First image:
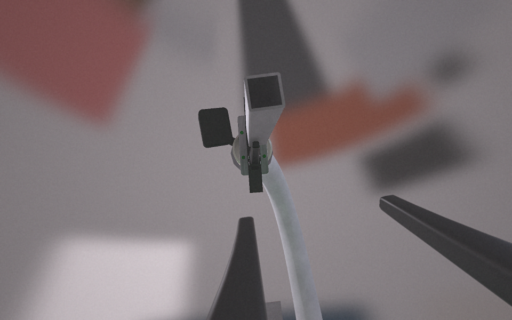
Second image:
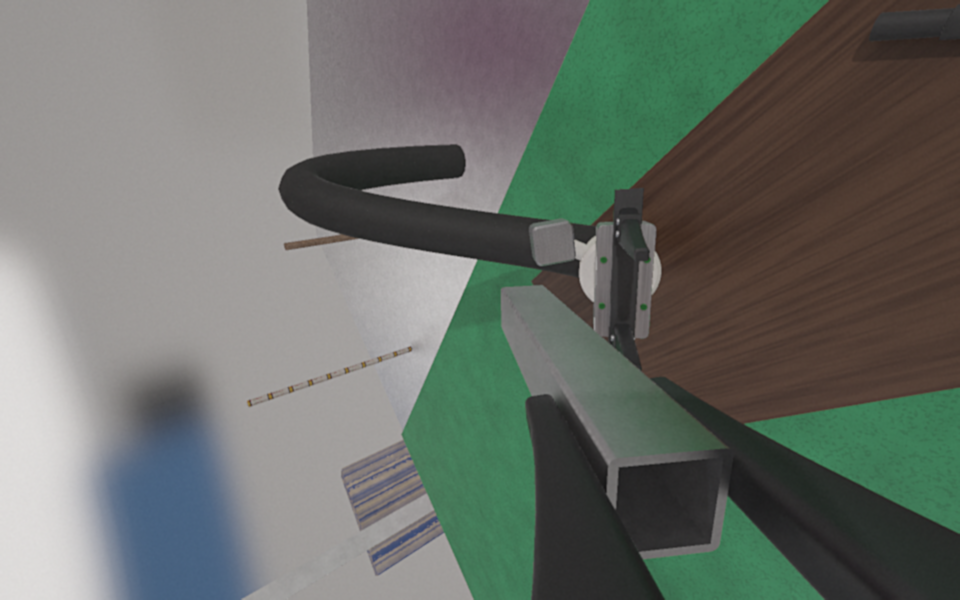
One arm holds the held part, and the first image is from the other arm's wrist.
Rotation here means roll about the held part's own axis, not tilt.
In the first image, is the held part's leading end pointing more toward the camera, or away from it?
toward
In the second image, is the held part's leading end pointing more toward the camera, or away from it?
away
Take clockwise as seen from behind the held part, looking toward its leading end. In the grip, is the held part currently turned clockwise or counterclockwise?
clockwise
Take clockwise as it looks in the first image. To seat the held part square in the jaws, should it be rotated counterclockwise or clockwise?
clockwise
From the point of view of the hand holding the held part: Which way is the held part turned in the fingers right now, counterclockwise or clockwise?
clockwise
